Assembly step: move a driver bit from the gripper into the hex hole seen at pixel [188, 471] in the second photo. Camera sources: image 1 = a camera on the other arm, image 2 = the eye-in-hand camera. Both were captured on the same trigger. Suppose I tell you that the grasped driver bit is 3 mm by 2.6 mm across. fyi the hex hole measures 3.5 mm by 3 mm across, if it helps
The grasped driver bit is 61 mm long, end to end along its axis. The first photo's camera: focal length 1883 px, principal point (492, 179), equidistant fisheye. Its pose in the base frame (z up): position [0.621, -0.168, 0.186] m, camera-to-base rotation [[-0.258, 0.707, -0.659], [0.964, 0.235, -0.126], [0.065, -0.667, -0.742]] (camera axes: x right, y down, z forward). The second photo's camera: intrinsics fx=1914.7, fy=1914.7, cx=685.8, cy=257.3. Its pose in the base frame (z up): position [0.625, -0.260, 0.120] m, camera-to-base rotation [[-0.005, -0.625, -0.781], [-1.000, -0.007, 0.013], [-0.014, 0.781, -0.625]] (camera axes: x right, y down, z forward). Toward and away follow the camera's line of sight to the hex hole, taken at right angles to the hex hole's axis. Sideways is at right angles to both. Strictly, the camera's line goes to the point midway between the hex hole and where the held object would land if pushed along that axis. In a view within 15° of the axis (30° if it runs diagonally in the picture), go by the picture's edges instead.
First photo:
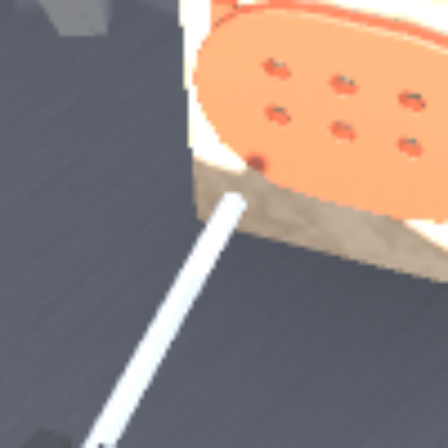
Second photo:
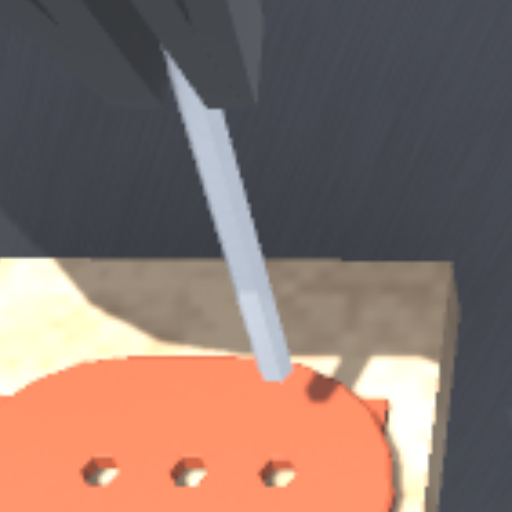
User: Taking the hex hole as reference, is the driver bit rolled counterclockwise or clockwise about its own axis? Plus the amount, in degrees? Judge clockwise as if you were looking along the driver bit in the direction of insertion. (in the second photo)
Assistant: Can't tell exactly from this view: probably between 27 degrees clockwise and 5 degrees counterclockwise. A closer look or another angle would help.

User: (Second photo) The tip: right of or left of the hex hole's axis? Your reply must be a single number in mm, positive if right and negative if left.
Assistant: 9.9

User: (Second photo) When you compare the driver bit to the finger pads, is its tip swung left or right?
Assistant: left

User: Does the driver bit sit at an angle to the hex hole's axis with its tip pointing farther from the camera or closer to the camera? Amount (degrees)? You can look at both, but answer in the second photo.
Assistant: farther, 4 degrees

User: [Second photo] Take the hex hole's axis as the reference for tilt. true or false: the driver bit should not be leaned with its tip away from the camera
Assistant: true
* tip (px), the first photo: (235, 200)
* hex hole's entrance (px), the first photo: (342, 131)
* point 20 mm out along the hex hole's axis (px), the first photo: (285, 258)
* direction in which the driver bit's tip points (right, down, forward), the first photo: [0.28, -0.66, 0.70]
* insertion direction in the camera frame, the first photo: [0.26, -0.71, 0.66]
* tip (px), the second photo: (276, 370)
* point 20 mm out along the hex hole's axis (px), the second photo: (137, 340)
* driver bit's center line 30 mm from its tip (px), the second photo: (214, 157)
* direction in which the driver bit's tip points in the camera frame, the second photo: [-0.02, 0.57, 0.82]
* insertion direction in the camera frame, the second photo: [0.01, 0.62, 0.78]
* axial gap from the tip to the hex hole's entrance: 11.0 mm
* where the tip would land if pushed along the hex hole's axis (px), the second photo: (296, 440)
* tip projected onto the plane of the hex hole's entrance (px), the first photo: (267, 133)
